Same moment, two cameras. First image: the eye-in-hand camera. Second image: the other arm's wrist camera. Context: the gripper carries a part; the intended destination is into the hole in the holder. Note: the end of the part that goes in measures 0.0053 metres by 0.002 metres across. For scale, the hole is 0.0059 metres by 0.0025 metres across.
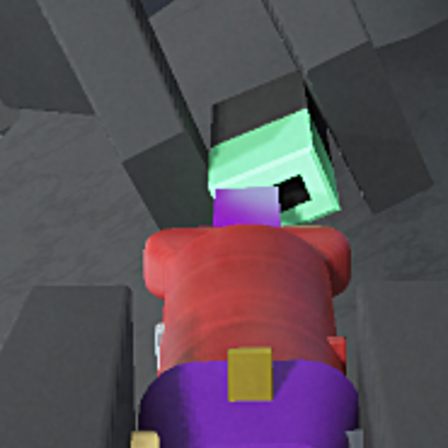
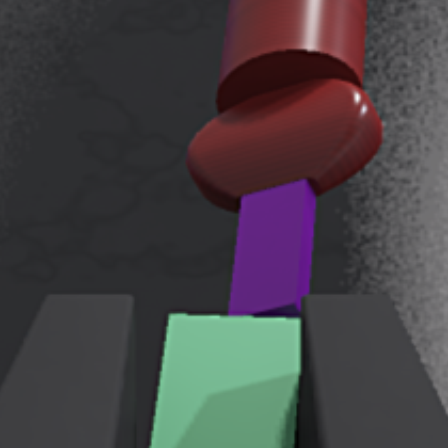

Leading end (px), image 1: (246, 197)
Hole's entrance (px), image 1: (274, 199)
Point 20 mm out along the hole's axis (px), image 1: (279, 270)
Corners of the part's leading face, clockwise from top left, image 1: (214, 186), (277, 186), (278, 208), (214, 209)
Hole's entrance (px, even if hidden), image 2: (238, 342)
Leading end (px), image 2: (267, 319)
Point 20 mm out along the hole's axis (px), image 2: (259, 154)
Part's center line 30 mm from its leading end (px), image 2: (292, 52)
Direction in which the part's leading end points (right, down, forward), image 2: [-0.09, 0.70, -0.71]
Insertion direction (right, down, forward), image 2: [-0.09, 0.70, -0.71]
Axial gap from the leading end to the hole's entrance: 1.0 mm
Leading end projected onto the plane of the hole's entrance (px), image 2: (266, 330)
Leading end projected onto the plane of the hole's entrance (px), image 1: (246, 194)

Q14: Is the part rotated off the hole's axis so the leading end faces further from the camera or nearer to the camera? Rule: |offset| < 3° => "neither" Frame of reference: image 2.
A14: neither

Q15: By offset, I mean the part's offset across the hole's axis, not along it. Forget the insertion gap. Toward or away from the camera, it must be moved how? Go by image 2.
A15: Away from the camera

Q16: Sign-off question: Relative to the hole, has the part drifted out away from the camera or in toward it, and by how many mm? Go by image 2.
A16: In toward the camera, 1.6 mm

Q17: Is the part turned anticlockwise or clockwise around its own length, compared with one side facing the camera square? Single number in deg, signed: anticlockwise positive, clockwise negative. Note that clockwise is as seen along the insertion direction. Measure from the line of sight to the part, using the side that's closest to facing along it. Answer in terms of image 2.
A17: -28

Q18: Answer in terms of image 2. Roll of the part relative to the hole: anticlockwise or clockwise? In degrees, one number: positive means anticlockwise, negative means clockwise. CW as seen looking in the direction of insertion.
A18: -22

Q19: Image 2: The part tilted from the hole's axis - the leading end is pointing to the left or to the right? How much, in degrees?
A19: 0°
